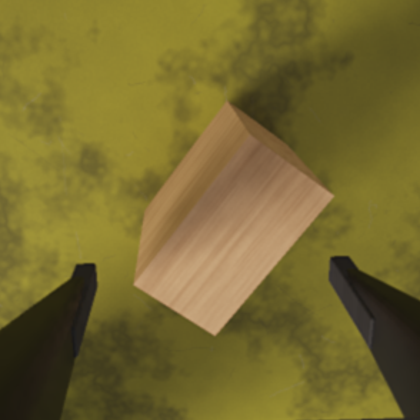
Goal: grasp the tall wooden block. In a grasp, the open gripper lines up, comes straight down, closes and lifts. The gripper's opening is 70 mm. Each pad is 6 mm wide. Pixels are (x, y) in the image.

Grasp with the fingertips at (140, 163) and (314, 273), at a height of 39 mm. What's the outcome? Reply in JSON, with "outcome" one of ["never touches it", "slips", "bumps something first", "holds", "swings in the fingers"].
{"outcome": "holds"}
